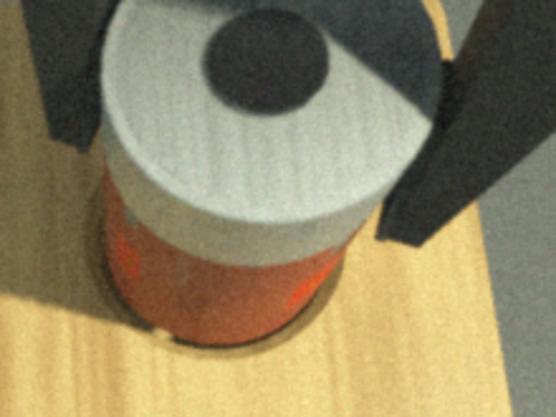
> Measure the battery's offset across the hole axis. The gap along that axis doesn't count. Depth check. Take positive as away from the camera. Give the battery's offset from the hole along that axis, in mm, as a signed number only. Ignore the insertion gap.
-1.1

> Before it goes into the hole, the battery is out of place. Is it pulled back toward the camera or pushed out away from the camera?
Pulled back
